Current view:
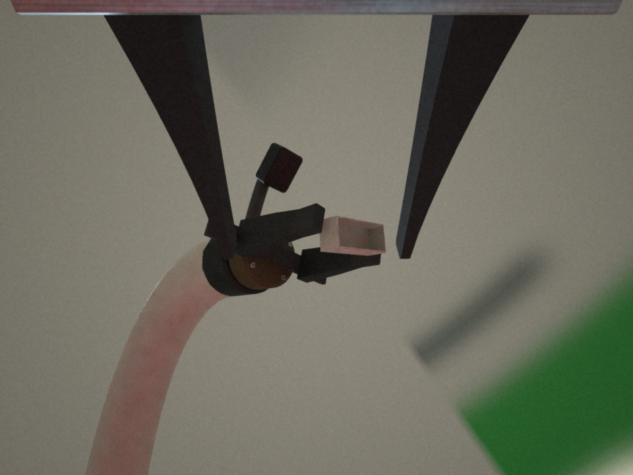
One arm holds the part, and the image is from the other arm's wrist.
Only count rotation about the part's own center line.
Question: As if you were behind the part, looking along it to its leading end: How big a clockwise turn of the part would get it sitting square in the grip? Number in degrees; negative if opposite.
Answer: -17
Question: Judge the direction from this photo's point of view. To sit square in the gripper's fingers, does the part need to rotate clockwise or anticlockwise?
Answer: Clockwise
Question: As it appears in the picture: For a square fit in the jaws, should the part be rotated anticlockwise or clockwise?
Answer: Clockwise
